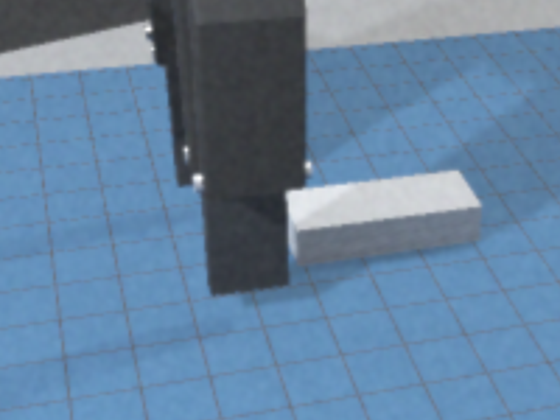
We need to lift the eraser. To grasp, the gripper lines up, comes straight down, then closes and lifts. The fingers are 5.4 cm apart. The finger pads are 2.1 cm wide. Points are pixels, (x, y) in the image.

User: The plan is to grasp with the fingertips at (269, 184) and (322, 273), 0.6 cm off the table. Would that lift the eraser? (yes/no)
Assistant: yes
